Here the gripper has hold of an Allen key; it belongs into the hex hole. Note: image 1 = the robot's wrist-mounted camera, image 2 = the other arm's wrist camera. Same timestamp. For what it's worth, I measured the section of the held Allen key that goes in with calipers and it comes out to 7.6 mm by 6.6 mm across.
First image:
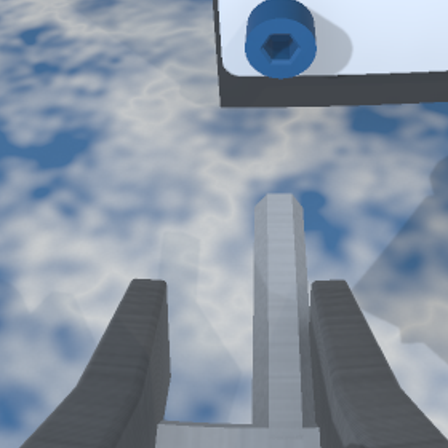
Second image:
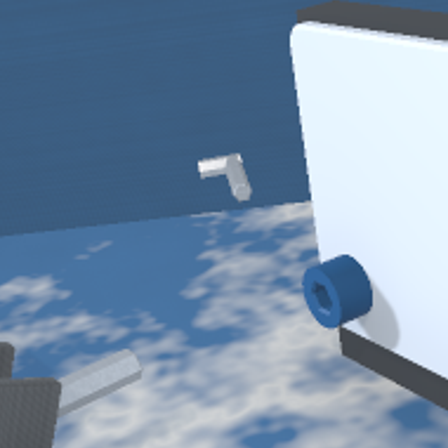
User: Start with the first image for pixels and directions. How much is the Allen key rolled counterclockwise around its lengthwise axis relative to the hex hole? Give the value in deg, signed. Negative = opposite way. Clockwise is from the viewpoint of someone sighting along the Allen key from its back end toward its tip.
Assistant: -3
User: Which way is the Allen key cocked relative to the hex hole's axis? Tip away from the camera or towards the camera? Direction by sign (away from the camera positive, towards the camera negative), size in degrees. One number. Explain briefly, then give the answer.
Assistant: Tip at (278, 205)
30 mm back along its center line: (282, 372)
If it were straight, that would be at (274, 369)
The difference has a component of 3.4 px away from the camera
At about 3.55 px/mm, that's 3.4 / 3.55 = 1.0 mm
Its back end leans asin(1.0 / 30) = 2° that way, so its tip points towards the camera
So: -2
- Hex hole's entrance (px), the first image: (280, 49)
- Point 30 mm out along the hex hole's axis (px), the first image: (280, 133)
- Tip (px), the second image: (135, 362)
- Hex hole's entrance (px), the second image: (321, 298)
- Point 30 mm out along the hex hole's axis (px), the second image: (219, 341)
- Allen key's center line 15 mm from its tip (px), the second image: (76, 390)
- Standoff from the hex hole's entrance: 51.9 mm
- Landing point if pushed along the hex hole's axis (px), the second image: (319, 286)
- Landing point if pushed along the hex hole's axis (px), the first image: (280, 37)
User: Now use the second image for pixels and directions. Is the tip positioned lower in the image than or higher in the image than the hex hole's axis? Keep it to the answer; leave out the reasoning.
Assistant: Higher
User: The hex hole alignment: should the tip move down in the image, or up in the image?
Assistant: Down
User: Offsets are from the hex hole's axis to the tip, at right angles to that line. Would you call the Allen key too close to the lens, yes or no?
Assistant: Yes
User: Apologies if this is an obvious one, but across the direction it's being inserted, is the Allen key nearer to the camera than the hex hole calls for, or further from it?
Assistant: nearer
